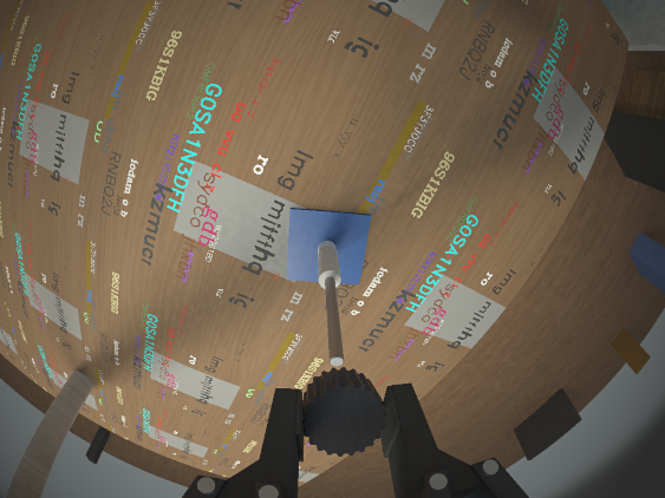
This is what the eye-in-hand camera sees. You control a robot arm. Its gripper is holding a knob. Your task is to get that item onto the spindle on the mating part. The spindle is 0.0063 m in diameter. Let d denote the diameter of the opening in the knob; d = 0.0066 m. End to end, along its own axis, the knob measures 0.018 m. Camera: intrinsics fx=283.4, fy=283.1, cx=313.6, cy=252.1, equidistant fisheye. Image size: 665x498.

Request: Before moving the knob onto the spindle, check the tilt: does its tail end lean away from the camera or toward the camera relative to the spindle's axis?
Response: Toward
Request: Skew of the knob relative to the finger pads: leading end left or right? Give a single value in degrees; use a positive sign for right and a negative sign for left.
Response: -1
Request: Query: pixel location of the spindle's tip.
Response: (336, 362)
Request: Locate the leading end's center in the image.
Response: (339, 400)
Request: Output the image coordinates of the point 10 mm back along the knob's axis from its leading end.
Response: (342, 411)
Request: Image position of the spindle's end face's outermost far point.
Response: (337, 366)
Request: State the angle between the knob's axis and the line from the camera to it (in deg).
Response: 24
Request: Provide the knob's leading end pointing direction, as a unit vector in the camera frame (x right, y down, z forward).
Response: [-0.01, 0.11, 0.99]
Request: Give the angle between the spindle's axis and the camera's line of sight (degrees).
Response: 48
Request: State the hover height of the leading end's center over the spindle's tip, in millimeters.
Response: 19.2
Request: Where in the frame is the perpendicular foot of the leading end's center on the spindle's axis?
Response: (339, 398)
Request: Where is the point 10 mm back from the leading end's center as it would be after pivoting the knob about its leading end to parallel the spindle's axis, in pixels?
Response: (341, 422)
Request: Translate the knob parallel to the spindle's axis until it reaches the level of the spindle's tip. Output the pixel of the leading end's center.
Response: (336, 364)
